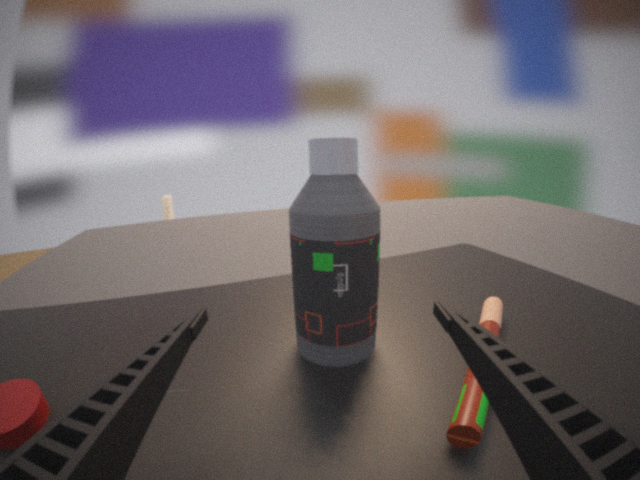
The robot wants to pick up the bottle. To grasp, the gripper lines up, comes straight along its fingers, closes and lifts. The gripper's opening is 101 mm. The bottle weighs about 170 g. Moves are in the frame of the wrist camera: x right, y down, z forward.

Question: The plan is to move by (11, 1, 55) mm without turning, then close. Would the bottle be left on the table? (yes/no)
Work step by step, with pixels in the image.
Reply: Open fingertips: (255, 296) and (418, 290)
Their height above the table: 39 mm
Way in: clear.
The fingers overlap it by 20 mm from their tips.
Width at the pads: 50 mm
Once gripped, the pads press on it about 15° from head-on.
Weight: about 170 g
Center of mass: (335, 266)
The pads can hold that.
Answer: no
